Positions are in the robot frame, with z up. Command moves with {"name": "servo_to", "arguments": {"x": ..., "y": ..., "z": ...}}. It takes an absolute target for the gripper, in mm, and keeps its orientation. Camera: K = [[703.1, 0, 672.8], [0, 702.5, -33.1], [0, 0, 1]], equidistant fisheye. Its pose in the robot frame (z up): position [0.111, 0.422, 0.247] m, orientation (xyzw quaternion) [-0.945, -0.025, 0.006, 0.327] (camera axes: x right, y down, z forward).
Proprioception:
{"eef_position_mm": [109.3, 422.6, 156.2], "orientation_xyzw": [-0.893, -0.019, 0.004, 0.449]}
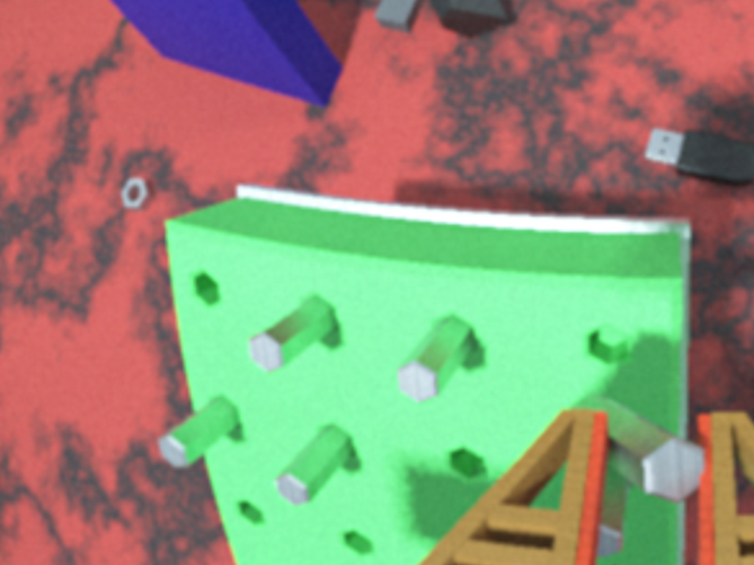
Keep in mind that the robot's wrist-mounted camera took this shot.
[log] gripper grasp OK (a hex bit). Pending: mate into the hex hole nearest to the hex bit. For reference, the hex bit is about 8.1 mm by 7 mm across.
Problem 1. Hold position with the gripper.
{"name": "servo_to", "arguments": {"x": 109.3, "y": 422.6, "z": 156.2}}
